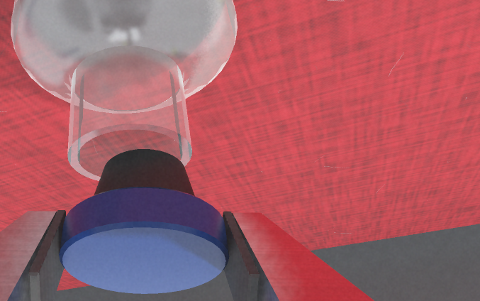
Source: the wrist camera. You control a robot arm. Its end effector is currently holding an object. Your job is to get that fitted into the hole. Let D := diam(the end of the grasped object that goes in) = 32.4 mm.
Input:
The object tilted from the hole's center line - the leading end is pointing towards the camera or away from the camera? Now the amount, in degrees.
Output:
Away, 8 degrees

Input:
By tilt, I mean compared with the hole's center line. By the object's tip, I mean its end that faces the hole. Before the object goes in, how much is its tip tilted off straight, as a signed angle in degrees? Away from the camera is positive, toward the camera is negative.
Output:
+8°

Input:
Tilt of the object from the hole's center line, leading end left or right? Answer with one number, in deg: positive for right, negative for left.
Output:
3

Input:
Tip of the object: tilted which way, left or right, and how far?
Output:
3° to the right

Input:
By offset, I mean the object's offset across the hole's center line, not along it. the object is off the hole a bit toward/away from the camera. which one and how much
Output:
away, 3.9 mm

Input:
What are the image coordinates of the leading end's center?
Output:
[144, 174]

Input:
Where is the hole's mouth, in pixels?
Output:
[130, 157]

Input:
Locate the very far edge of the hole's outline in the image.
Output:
[132, 180]

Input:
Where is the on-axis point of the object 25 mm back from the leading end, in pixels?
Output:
[144, 250]

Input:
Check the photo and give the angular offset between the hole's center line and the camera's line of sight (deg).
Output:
61 degrees

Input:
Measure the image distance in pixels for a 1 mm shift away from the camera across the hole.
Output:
1.5

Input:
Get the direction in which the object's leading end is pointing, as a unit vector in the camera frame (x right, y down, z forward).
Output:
[0.01, -0.74, 0.67]

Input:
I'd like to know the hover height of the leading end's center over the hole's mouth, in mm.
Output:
4.0 mm

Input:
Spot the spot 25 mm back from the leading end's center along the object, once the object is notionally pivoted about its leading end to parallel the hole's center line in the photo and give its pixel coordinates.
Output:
[149, 254]

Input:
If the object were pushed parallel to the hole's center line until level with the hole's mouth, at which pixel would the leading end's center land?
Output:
[143, 162]
